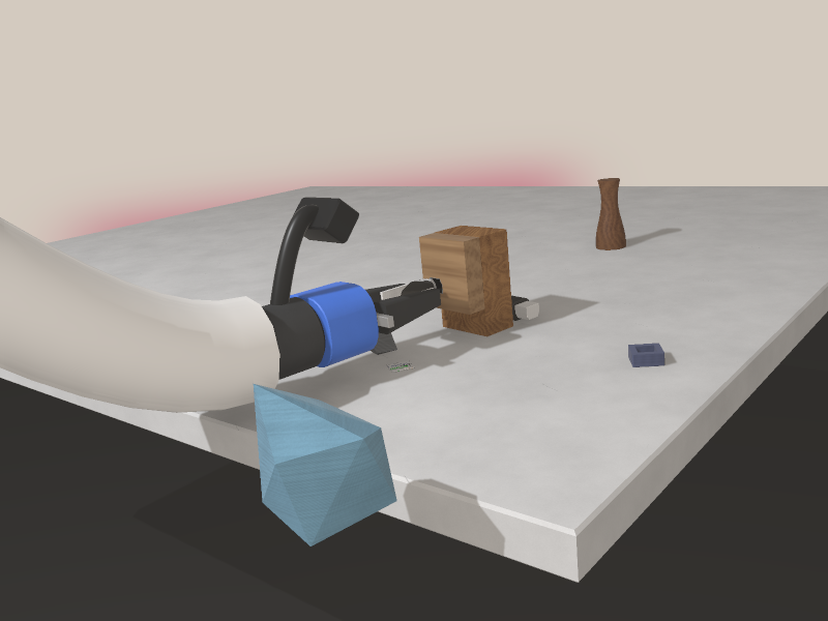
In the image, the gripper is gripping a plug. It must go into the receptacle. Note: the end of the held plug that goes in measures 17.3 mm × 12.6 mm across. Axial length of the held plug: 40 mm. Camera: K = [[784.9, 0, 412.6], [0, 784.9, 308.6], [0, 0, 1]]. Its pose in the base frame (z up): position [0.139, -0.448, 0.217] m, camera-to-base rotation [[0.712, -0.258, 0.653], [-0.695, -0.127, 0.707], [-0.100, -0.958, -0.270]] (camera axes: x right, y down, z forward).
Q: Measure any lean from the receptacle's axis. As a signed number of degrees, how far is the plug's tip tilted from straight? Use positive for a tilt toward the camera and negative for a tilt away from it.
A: -28°
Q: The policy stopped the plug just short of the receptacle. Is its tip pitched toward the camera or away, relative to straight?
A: Its tip is pitched away from the camera.
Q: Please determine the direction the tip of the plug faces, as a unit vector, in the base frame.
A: [0.89, 0.46, 0.05]
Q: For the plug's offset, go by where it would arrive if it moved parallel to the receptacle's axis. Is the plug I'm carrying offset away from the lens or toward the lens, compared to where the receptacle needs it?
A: It's offset away from the lens.
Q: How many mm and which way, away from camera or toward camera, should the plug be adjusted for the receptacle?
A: 6.0 mm toward the camera.
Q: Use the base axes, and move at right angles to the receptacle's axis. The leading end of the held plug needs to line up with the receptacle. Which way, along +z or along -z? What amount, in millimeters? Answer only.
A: 0.1 mm -z
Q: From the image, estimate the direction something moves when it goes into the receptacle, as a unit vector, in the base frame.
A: [1.00, -0.04, 0.00]
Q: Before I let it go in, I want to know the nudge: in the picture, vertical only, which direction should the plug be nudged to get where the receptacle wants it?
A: Down
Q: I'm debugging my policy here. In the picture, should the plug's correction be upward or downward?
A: Downward
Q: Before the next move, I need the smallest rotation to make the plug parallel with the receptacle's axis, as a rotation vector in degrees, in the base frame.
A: [0, 3, -30]
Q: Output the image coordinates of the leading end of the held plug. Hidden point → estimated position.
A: (426, 285)
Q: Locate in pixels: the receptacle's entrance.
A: (435, 285)
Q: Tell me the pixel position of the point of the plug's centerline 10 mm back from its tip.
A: (423, 289)
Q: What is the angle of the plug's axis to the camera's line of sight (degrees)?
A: 25
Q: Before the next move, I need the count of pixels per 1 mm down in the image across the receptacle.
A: 1.1
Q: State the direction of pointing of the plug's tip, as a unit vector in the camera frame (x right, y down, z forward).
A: [0.31, -0.34, 0.89]
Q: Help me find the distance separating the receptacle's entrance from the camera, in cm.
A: 69.8 cm
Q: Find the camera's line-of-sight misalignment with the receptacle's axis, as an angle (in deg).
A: 50
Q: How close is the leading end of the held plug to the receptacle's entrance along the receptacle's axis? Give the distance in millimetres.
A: 4.7 mm
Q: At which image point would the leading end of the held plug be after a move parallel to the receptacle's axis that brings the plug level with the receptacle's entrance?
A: (430, 284)
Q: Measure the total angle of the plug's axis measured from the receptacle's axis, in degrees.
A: 30
